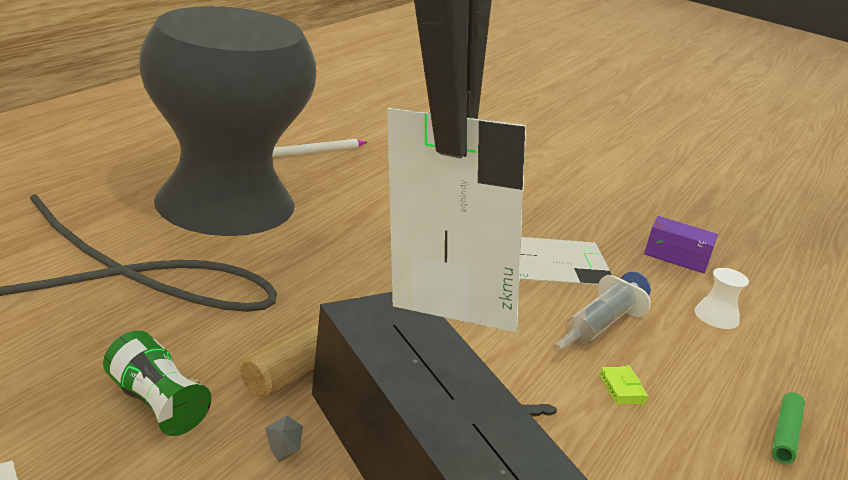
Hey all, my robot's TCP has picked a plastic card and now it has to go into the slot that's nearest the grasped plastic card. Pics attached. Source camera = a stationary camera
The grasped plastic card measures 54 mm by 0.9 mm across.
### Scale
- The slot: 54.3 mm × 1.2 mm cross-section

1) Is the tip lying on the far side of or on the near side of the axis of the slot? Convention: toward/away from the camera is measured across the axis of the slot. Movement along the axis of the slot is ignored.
Near side
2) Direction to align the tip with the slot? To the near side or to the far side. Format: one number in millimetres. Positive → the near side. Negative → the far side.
-4.2
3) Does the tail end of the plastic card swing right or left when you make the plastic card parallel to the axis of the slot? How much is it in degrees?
9° right
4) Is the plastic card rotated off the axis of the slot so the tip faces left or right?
Right
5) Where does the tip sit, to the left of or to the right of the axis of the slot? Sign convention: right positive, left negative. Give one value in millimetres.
9.8
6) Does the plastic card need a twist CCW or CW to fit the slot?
It needs a 38° twist CW.
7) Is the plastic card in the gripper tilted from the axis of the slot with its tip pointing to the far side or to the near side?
Near side
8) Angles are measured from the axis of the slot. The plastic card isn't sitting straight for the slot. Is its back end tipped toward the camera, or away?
Away
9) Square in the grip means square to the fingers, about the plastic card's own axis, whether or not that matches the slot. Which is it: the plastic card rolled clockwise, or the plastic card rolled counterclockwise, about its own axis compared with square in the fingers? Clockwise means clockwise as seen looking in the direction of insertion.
Counterclockwise
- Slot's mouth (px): [422, 360]
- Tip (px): [453, 318]
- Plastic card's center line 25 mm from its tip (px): [453, 264]
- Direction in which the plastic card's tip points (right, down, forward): [0.00, 0.89, 0.45]
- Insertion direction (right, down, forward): [-0.14, 0.86, 0.49]
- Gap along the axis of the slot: 26.4 mm
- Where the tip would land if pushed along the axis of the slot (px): [443, 370]
